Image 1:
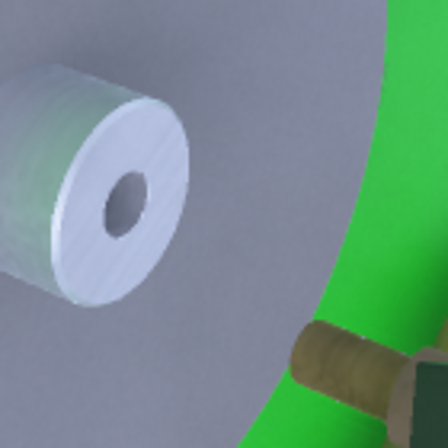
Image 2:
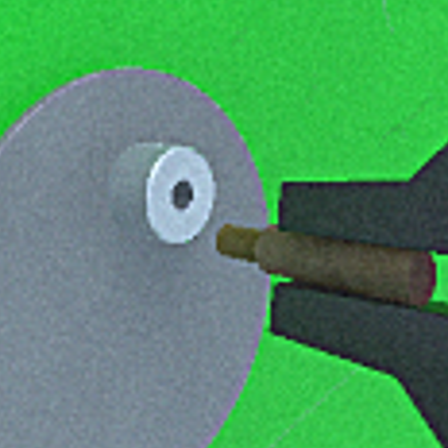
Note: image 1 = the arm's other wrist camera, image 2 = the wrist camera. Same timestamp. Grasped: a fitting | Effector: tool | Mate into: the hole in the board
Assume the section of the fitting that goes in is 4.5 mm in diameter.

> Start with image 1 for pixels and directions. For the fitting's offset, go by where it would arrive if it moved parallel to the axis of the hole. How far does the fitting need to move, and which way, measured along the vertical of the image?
4.4 mm toward the top
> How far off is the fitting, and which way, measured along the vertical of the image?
4.4 mm toward the bottom
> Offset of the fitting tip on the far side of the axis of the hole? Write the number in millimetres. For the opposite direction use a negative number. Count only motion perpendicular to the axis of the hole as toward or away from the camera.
5.6
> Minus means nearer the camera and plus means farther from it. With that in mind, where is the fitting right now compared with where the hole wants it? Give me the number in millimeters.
+5.6 mm
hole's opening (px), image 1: (126, 205)
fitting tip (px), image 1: (307, 350)
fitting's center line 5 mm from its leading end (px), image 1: (371, 377)
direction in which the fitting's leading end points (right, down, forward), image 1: [-0.78, -0.25, 0.58]
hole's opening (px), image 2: (182, 195)
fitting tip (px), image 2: (225, 240)
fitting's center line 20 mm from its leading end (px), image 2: (345, 263)
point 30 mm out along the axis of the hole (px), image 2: (346, 220)
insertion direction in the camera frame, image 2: [-0.67, 0.01, 0.74]
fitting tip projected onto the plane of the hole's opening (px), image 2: (156, 226)
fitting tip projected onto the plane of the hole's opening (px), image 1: (142, 280)
